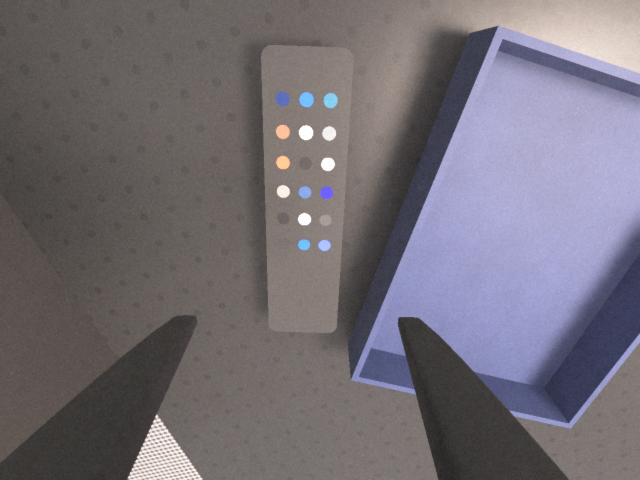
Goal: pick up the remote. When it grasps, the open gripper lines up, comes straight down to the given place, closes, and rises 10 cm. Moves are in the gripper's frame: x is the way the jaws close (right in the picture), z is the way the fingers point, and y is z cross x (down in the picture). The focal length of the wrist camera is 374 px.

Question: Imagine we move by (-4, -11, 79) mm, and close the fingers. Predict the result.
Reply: The fingers miss it, and close on air.

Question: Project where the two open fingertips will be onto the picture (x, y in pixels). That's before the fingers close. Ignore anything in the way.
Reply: (231, 215) and (365, 216)
